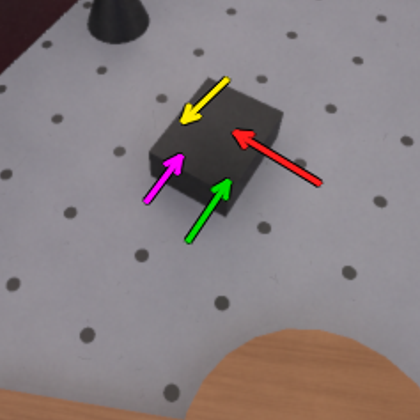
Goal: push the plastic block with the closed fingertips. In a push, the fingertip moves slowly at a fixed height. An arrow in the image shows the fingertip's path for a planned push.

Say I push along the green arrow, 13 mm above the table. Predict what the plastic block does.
It slides, and turns counterclockwise by about 15° (seen from above).
